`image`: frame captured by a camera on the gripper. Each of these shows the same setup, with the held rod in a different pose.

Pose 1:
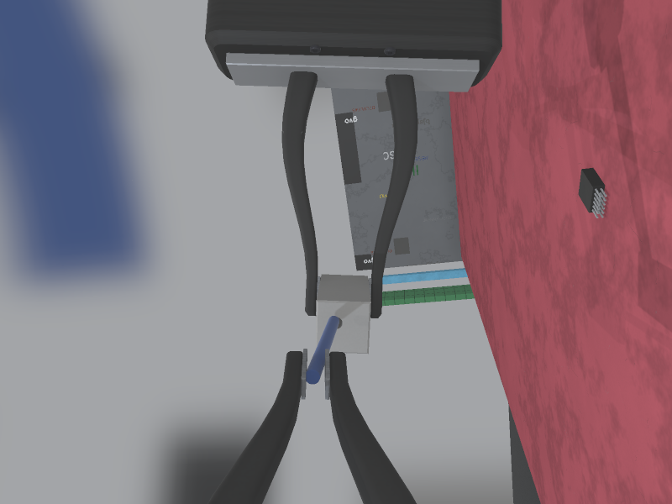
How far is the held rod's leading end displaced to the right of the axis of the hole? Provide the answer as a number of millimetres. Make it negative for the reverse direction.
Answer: -1.0

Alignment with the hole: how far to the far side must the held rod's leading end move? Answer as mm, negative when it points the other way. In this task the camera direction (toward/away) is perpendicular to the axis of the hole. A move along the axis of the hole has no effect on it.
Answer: 2.3

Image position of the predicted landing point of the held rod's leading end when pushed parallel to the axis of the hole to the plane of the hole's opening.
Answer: x=334, y=317

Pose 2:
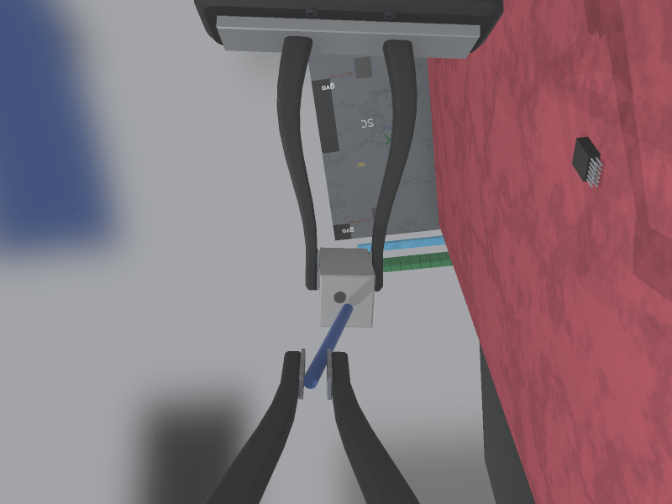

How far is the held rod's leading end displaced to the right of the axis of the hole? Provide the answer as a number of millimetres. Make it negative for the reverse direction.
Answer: 2.4

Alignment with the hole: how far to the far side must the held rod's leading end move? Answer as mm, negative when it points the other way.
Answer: -3.3

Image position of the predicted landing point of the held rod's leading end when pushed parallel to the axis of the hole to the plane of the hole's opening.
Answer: x=346, y=304

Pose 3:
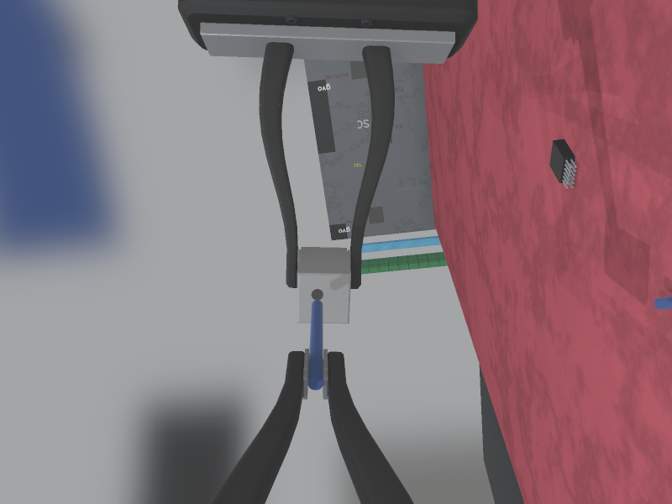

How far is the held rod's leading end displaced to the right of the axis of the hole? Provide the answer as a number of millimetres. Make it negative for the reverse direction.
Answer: 0.0

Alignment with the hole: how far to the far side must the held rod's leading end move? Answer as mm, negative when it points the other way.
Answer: 0.0

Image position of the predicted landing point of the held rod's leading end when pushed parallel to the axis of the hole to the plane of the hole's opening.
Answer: x=317, y=294

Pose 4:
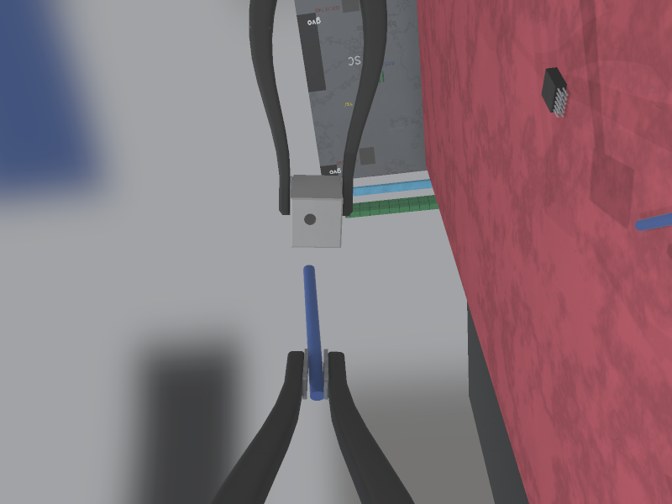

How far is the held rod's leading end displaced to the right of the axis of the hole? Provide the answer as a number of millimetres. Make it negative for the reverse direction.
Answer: -0.3

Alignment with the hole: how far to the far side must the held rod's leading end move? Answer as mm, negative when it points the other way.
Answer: -9.9

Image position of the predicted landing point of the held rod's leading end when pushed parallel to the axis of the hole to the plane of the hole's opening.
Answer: x=309, y=241

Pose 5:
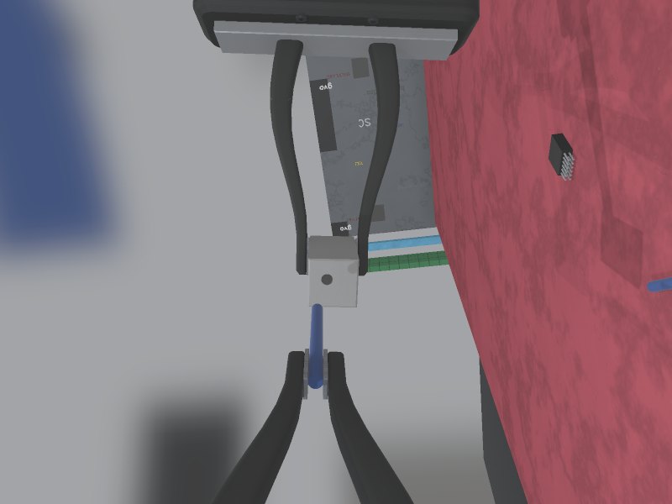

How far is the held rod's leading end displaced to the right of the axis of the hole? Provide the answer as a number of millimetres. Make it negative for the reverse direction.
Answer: -4.1

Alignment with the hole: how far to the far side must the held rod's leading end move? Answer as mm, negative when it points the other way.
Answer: -3.9

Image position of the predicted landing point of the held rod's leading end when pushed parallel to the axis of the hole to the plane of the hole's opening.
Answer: x=317, y=288

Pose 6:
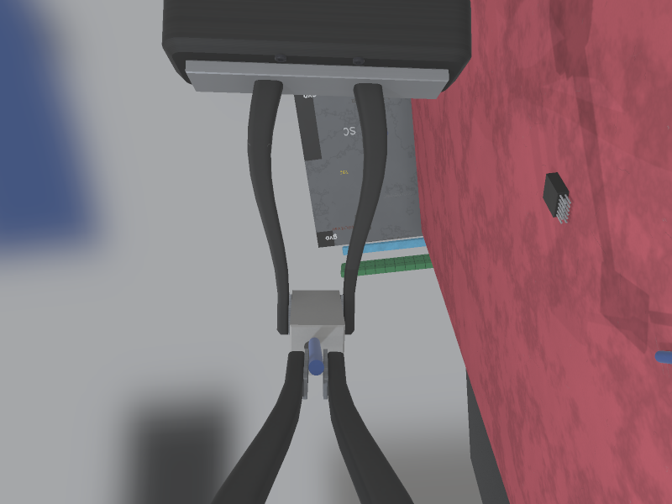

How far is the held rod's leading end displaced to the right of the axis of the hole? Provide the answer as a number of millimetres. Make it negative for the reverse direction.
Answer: 1.6

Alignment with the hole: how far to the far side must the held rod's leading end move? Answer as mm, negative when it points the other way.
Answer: 2.3

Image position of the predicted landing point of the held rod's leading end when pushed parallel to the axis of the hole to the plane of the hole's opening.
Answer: x=314, y=341

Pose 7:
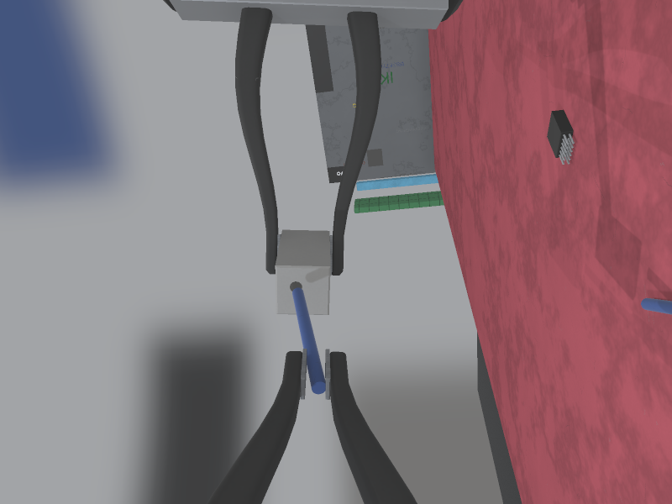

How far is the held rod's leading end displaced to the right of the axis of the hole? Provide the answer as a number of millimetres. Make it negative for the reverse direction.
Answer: 0.9

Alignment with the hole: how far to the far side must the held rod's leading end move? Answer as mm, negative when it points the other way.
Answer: 1.5

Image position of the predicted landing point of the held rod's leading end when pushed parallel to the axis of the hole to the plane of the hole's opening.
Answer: x=298, y=284

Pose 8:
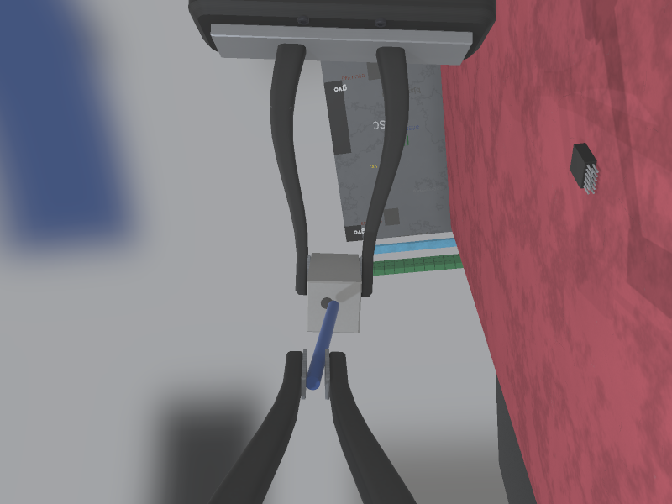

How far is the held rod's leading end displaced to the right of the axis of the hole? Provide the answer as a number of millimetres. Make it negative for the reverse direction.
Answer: 2.7

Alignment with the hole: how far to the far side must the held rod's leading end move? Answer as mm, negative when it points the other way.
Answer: 1.0

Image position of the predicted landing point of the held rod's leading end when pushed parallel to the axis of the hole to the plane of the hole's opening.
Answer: x=333, y=301
